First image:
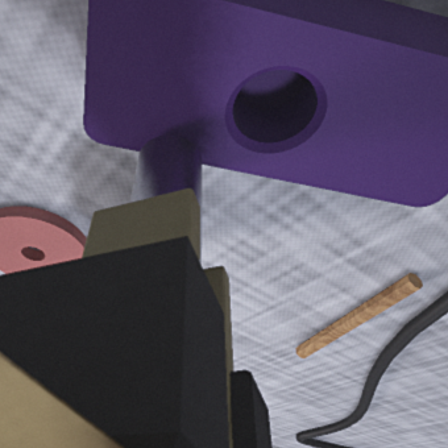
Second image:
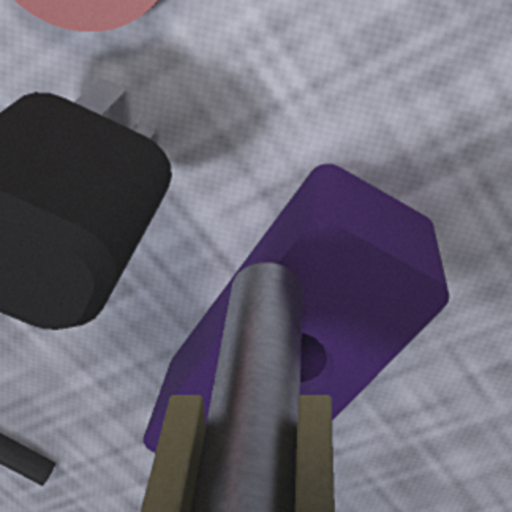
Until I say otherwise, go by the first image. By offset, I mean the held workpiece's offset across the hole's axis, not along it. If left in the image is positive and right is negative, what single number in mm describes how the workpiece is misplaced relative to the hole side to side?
+23 mm
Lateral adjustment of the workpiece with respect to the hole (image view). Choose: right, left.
Right
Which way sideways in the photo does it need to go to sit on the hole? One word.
right
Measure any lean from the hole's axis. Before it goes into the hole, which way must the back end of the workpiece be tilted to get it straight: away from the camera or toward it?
The back end must be tilted 4° away from the camera.
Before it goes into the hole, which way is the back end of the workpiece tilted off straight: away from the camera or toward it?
The back end is tilted 4° toward the camera.
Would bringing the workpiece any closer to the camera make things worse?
No
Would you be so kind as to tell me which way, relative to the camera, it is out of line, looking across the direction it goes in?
Away from the camera
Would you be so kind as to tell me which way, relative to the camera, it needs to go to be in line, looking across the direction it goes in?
Toward the camera
